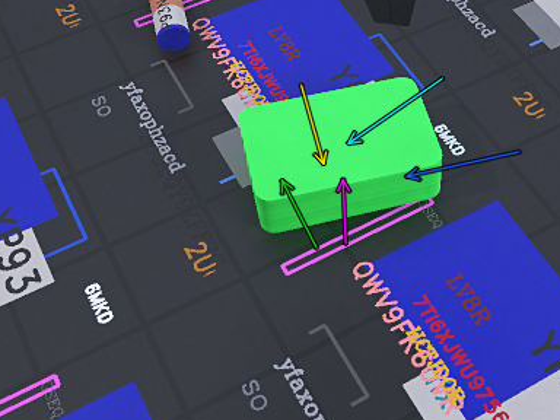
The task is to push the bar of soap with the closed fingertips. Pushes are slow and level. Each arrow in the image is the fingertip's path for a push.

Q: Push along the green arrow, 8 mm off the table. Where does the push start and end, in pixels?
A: From (316, 248) to (282, 180)

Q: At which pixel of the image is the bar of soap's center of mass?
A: (340, 152)

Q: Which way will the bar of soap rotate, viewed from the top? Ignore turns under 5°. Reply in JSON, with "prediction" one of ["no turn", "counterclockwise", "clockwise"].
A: {"prediction": "clockwise"}
